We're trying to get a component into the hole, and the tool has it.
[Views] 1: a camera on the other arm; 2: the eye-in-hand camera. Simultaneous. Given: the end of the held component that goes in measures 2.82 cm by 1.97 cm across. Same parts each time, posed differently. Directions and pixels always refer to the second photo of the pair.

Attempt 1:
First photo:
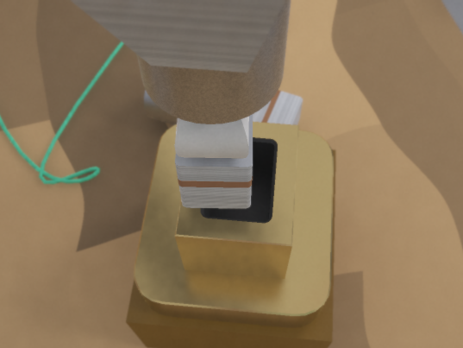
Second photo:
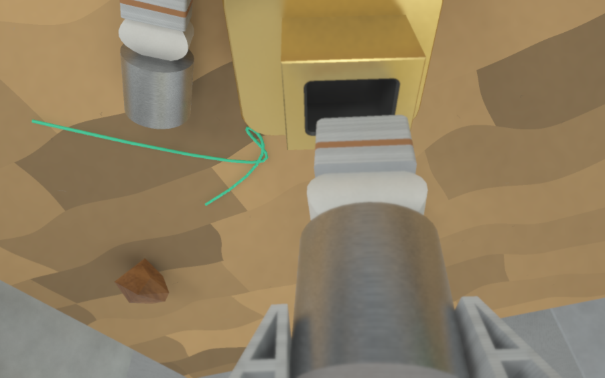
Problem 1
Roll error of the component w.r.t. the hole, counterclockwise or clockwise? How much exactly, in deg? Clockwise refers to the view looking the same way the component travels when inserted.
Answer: counterclockwise, 5°
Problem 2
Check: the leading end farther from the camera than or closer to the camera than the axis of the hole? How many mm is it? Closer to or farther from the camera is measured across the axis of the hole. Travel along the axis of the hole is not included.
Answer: farther, 6.9 mm
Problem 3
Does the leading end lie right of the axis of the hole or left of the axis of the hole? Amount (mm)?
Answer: right, 1.7 mm
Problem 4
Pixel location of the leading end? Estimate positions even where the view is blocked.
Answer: (361, 139)
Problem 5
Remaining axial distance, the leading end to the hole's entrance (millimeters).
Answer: 8.6 mm

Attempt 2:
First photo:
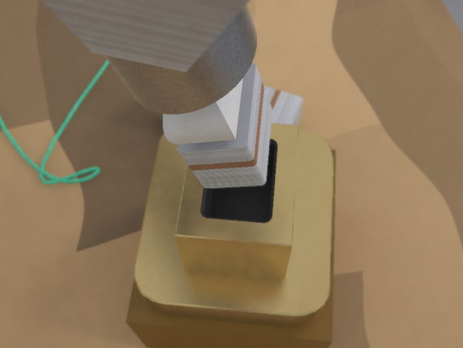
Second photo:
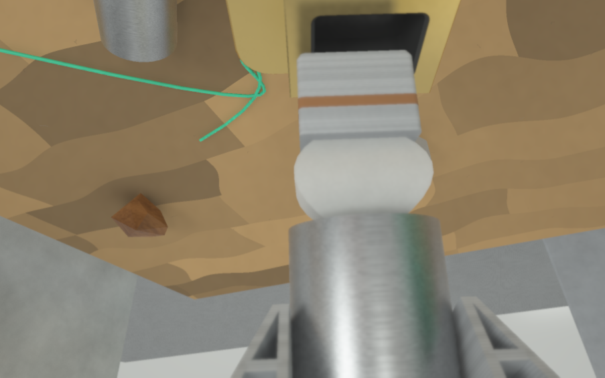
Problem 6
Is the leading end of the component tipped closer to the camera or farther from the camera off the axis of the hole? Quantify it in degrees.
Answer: closer, 16°
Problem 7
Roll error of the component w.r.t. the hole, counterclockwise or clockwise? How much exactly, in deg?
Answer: 0°
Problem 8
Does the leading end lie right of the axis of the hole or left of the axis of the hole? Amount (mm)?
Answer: left, 5.3 mm
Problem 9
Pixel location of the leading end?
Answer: (350, 72)
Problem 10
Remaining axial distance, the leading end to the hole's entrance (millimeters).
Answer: 8.1 mm

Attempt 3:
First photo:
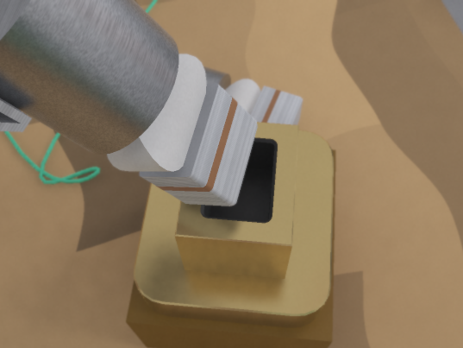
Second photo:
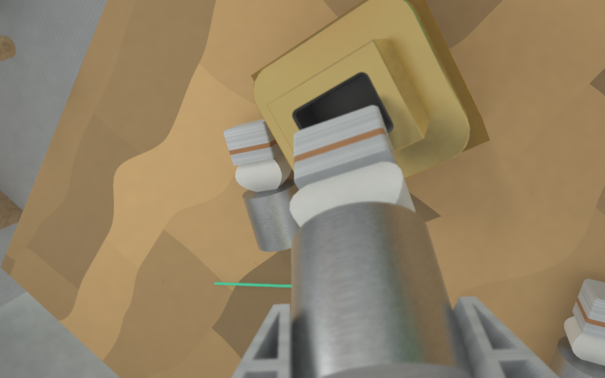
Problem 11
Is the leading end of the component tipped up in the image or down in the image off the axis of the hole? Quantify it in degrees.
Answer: up, 26°
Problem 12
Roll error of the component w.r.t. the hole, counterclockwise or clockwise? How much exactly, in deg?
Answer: clockwise, 12°
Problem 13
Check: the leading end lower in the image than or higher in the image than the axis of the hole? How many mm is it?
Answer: lower, 4.6 mm
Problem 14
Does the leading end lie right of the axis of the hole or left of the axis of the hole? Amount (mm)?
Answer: right, 2.8 mm
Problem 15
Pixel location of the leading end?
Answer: (343, 139)
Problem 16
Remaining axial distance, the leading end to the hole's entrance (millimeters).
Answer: 7.2 mm

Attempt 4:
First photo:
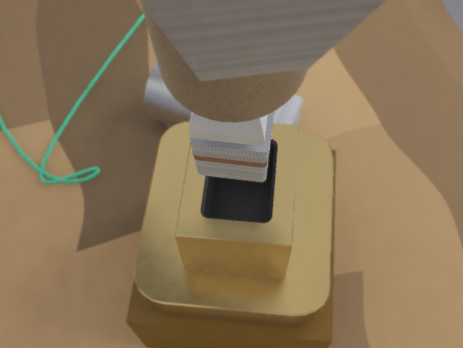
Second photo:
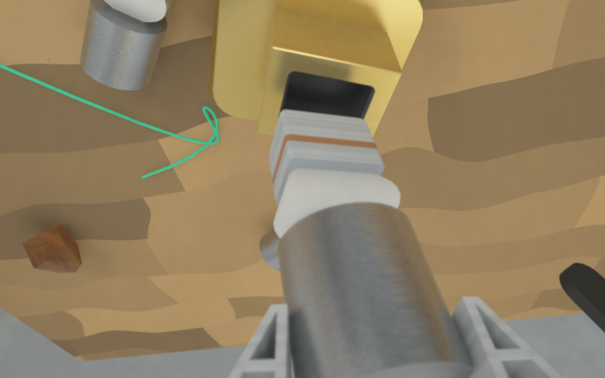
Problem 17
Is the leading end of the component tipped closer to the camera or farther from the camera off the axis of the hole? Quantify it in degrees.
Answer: closer, 2°
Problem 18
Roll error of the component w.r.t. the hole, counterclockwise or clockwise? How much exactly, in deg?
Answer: clockwise, 2°
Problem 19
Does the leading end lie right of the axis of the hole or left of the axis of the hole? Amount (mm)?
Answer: left, 4.2 mm
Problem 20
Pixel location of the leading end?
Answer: (315, 136)
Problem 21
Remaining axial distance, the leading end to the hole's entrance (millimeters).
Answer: 17.0 mm

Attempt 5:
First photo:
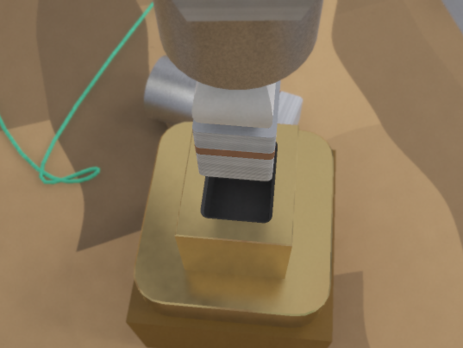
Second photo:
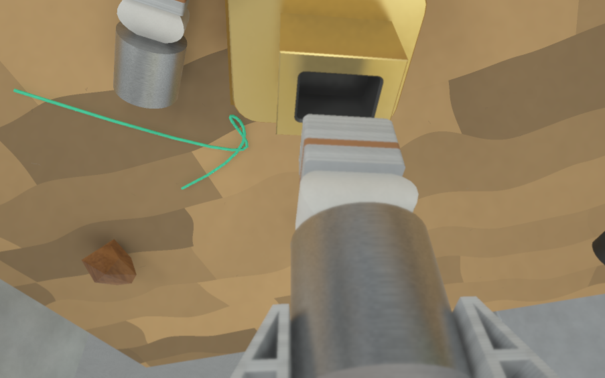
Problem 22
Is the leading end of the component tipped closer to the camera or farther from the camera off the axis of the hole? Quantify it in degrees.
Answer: 0°
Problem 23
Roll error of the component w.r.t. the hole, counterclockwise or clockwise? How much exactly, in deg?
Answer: 0°
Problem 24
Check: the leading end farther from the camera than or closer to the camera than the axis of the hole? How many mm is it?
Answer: 0.0 mm
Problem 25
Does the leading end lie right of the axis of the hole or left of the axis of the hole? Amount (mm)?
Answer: 0.0 mm
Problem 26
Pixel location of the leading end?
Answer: (343, 139)
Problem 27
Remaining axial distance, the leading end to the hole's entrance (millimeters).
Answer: 22.4 mm

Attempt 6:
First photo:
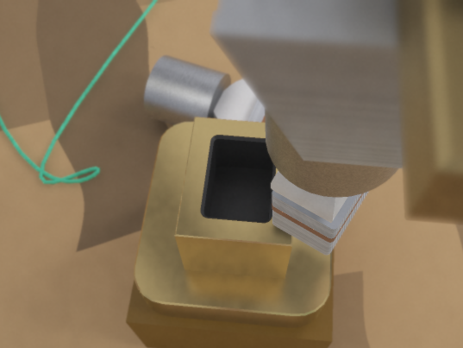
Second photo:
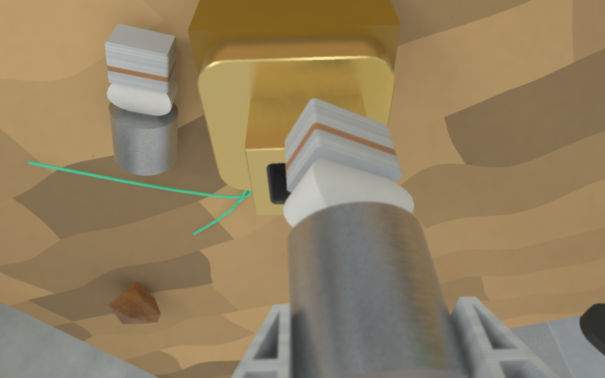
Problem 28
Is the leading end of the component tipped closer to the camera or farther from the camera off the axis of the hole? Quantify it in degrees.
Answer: closer, 3°
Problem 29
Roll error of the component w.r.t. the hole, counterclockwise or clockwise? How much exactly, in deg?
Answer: clockwise, 28°
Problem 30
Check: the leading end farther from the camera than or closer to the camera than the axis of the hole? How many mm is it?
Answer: closer, 25.5 mm
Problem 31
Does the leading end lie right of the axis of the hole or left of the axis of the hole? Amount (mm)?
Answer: right, 10.4 mm
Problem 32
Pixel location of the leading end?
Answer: (335, 132)
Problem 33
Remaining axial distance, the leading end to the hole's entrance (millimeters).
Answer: 2.3 mm
